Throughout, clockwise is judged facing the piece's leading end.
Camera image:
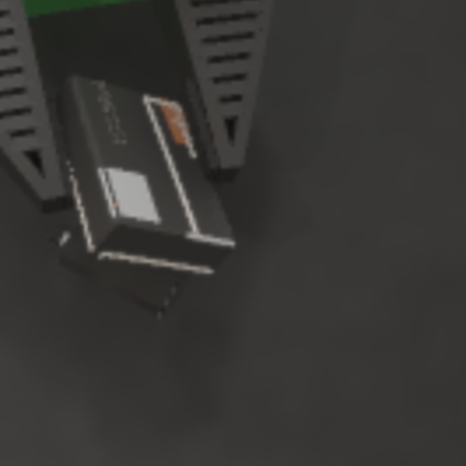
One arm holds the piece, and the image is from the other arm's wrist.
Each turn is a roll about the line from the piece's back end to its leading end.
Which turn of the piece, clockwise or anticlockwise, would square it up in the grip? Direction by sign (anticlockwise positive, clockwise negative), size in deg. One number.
29.6
